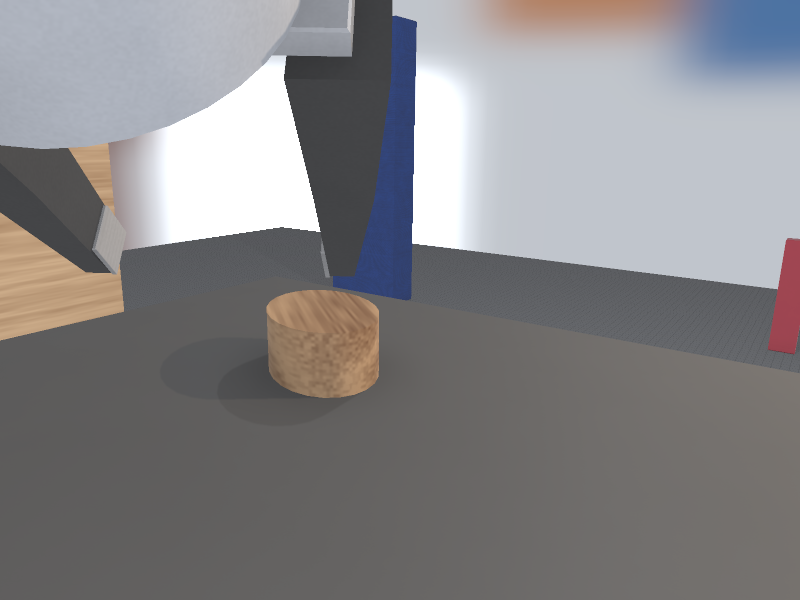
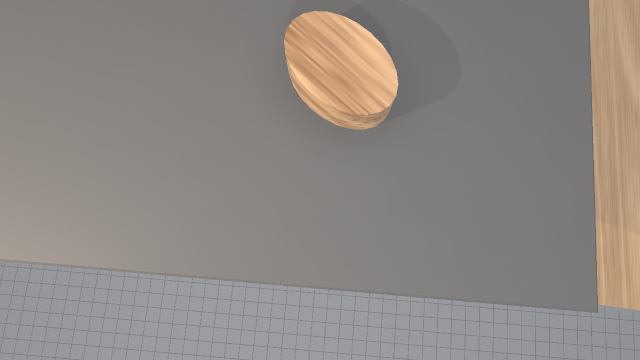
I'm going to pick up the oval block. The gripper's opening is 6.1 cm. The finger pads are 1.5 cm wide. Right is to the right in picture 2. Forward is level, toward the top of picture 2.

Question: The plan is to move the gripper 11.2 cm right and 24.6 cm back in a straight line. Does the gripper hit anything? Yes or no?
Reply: No
